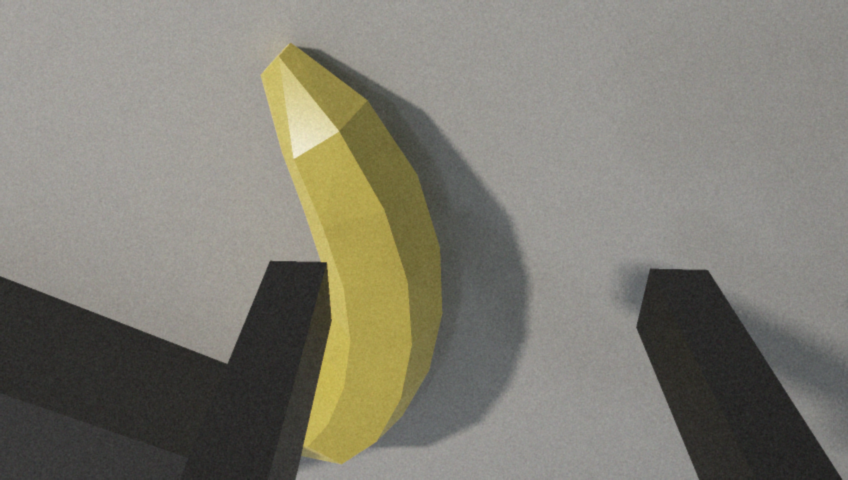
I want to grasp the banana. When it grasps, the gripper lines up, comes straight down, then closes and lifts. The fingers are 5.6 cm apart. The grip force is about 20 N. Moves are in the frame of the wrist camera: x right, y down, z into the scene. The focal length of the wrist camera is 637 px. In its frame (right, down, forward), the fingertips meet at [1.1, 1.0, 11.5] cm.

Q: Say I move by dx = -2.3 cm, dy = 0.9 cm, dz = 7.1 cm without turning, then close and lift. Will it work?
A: Yes

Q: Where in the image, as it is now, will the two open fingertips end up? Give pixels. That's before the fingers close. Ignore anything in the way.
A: [288, 301] and [479, 305]

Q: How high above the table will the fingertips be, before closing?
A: 0.9 cm
